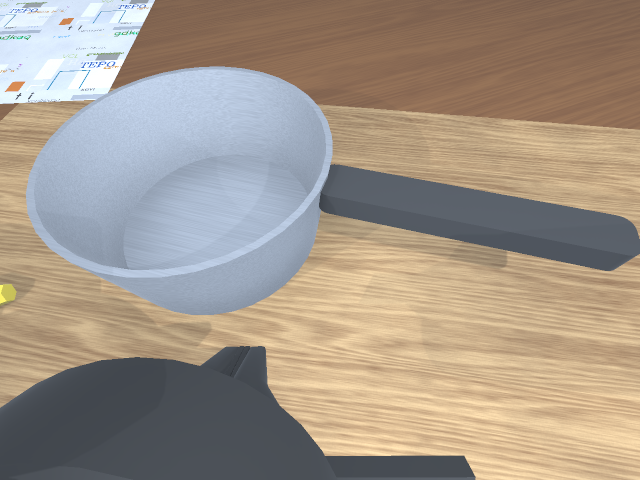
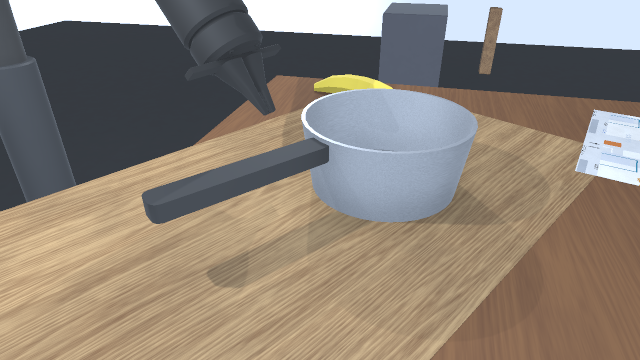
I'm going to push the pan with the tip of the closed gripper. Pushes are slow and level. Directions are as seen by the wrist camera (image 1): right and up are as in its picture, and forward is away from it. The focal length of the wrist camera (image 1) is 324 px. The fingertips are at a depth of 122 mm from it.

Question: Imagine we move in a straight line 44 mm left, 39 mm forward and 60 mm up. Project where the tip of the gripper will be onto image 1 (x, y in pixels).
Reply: (174, 203)

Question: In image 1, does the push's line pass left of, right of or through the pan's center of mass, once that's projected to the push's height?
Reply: Left of it

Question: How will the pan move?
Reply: It slides, and turns clockwise by about 15° (seen from above).

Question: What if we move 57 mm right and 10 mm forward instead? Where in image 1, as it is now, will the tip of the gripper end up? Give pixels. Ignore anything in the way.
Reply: (390, 341)

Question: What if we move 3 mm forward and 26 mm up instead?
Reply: (247, 281)

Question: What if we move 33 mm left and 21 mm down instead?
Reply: (158, 405)

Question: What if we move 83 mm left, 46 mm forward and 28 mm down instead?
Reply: (105, 374)

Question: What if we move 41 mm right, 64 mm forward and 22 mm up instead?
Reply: (342, 273)

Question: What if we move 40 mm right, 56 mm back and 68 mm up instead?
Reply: (381, 111)

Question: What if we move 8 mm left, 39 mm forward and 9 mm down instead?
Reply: (247, 342)

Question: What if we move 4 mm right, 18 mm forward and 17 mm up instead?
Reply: (263, 296)
